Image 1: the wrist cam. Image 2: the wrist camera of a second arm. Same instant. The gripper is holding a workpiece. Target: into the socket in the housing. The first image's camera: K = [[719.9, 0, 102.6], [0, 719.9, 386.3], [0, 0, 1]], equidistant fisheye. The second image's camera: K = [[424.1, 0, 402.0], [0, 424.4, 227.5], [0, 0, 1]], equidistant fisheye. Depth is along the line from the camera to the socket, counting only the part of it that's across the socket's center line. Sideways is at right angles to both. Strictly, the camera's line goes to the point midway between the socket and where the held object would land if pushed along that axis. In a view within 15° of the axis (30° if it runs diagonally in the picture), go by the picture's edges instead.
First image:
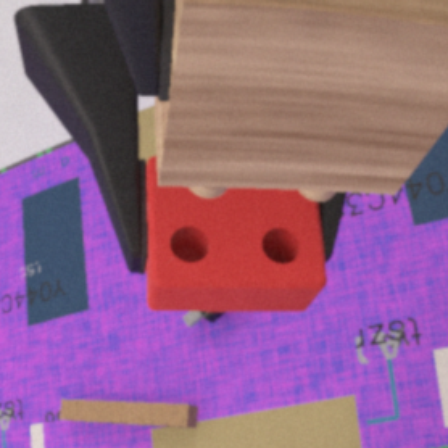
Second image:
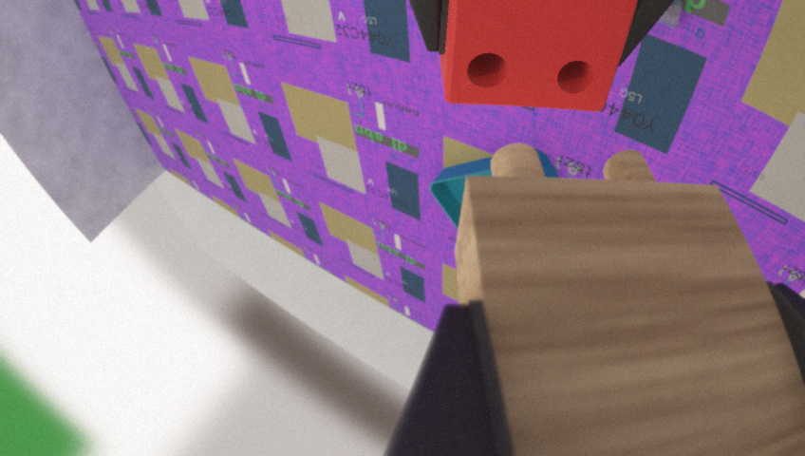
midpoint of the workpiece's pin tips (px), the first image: (262, 182)
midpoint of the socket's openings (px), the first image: (235, 244)
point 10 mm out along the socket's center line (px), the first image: (244, 223)
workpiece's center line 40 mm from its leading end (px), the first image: (322, 31)
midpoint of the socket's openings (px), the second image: (532, 73)
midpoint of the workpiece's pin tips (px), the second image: (571, 161)
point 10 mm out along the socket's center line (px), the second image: (545, 101)
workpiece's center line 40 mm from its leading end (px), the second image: (647, 420)
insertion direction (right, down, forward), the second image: [0.00, -0.78, 0.63]
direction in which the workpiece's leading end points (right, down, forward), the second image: [0.00, -0.78, 0.63]
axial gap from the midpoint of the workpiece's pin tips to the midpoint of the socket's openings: 27 mm
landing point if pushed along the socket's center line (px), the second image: (533, 73)
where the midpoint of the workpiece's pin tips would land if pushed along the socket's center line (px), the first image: (236, 244)
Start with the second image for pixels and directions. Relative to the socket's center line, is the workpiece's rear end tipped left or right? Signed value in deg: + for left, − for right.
0
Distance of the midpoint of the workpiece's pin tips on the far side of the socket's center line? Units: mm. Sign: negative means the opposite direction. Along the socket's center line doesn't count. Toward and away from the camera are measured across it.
0
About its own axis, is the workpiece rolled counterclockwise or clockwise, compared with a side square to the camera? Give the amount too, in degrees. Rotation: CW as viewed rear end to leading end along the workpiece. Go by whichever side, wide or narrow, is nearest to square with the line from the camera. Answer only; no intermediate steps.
clockwise, 32 degrees
